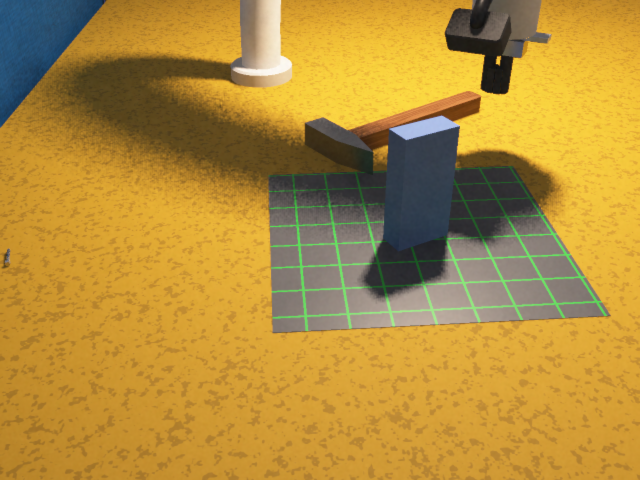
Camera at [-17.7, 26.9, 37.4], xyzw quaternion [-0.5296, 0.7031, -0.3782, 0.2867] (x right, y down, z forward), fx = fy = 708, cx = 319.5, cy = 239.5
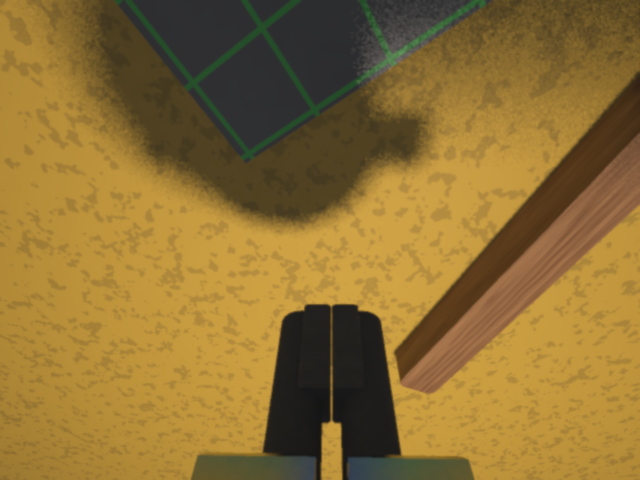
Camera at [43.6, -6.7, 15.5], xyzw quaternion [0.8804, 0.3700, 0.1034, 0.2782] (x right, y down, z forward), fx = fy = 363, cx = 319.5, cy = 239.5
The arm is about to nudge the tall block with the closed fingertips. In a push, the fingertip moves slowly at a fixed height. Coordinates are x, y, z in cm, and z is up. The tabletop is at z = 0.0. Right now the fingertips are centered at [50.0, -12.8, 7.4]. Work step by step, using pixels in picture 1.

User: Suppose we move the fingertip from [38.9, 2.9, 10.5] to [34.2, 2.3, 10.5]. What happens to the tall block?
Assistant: Center of mass: [419, 184]
Path: [402, 119] to [428, 139]
The push is 10.5 cm up, and the edge of the base is 1.3 cm past the center of mass.
Tipping takes table friction over about 0.1, and most tables have more.
Answer: It starts to tip over.
